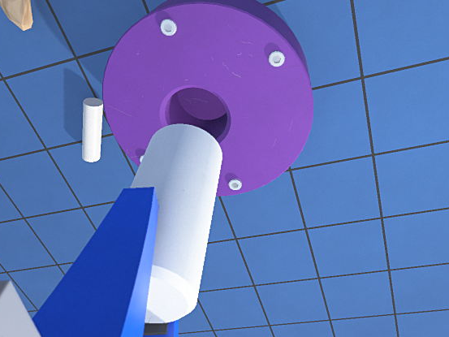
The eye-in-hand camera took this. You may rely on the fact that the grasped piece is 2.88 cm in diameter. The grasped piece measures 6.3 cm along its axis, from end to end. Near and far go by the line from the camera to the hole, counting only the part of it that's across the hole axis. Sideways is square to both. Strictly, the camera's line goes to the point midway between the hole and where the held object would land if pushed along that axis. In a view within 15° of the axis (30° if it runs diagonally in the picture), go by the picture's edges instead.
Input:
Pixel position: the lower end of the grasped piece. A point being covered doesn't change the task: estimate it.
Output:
[186, 150]

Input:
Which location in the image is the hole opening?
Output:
[195, 118]

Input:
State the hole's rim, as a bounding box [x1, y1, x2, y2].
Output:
[163, 89, 226, 146]

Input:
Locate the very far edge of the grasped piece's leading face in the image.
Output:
[177, 171]

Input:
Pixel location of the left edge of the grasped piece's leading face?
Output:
[156, 140]

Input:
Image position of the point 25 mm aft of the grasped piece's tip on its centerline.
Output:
[172, 197]

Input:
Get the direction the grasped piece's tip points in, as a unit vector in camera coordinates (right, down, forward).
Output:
[0.09, -0.62, 0.78]

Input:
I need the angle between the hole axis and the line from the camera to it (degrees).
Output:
29

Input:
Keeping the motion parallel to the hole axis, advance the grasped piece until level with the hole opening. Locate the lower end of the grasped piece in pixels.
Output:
[200, 116]

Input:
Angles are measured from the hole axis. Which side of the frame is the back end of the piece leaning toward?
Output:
Right

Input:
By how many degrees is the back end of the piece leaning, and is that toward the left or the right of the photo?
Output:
3°, toward the right.

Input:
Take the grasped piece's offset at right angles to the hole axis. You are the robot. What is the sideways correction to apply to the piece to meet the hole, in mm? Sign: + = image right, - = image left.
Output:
-2 mm

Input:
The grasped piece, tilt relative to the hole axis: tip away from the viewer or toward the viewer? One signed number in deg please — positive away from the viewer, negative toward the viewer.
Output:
-7

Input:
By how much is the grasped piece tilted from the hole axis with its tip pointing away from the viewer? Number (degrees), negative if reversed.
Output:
-7

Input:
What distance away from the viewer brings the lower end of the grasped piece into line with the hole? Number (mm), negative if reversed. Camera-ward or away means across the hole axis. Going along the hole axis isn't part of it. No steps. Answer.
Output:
2

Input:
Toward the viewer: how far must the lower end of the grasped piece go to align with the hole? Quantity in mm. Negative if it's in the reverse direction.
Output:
-2
